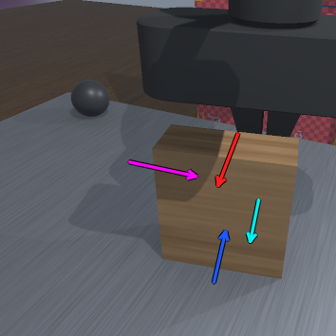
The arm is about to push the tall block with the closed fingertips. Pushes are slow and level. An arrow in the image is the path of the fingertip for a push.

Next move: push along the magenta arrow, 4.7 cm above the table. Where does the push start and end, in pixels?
From (129, 162) to (195, 176)

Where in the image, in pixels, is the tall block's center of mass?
(226, 202)

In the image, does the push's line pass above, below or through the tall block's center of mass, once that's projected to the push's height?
Through it

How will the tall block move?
It slides along with almost no turn.
